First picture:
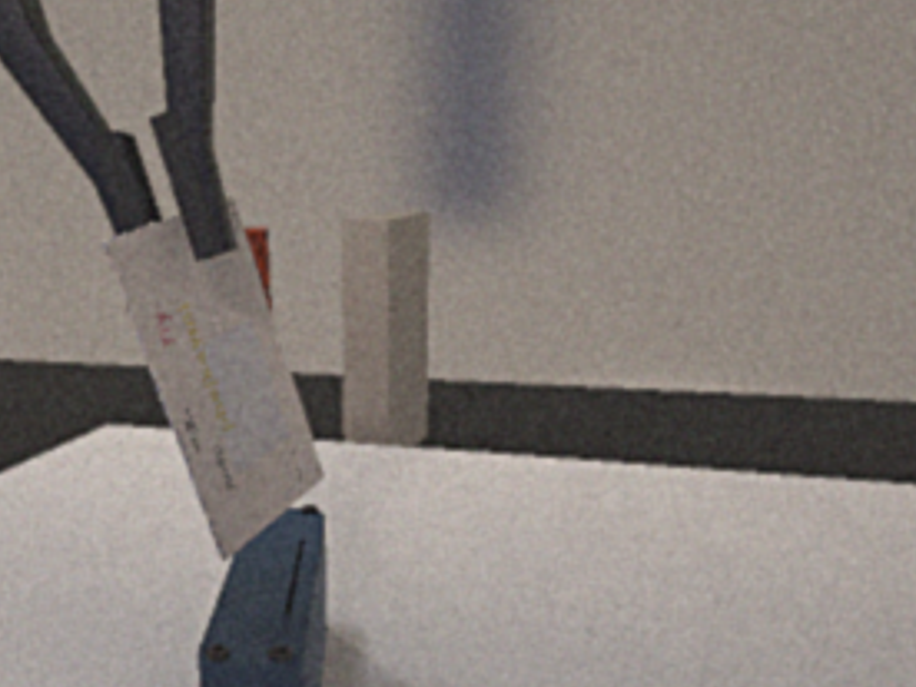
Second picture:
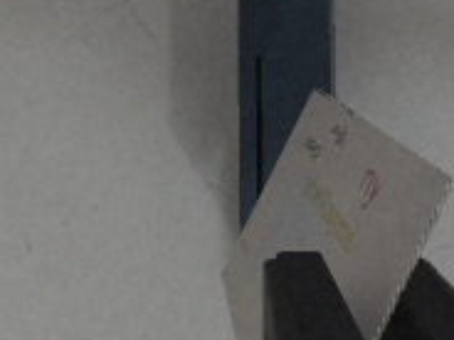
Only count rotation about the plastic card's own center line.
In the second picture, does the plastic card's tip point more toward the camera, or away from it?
Away

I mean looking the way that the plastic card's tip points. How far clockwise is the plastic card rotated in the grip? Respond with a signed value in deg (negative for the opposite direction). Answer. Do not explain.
28

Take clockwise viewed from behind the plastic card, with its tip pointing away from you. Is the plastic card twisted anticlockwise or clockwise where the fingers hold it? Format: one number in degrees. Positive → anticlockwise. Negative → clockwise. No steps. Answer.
-28
